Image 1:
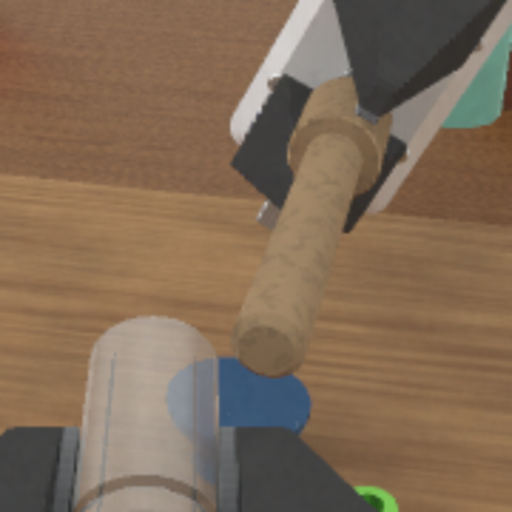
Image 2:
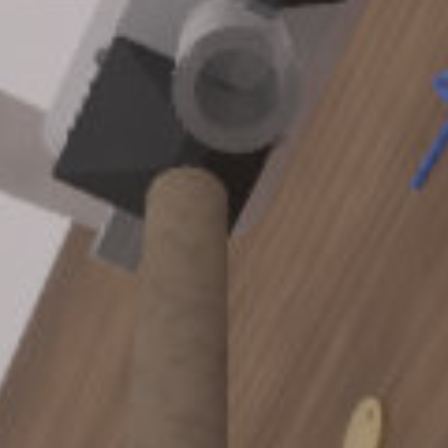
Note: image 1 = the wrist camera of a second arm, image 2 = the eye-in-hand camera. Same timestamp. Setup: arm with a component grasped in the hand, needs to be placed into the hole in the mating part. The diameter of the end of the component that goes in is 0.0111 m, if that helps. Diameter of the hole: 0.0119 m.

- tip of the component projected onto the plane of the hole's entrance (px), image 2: (188, 190)
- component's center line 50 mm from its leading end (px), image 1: (321, 193)
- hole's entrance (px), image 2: (236, 89)
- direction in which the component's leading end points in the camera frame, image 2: [0.00, -0.45, 0.89]
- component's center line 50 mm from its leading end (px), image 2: (176, 442)
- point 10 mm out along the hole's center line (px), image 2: (237, 104)
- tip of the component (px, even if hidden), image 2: (187, 196)
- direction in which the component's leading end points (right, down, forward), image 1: [-0.26, 0.35, -0.90]
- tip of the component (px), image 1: (266, 350)
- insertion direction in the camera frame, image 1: [0.00, 0.47, -0.88]
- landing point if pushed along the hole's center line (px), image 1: (267, 366)
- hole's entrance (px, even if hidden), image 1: (153, 366)
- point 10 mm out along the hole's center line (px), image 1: (156, 318)
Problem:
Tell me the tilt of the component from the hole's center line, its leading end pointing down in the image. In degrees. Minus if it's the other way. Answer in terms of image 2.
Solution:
-16
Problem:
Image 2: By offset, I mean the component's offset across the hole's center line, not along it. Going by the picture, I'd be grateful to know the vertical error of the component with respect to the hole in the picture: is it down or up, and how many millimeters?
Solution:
Down, 14.4 mm
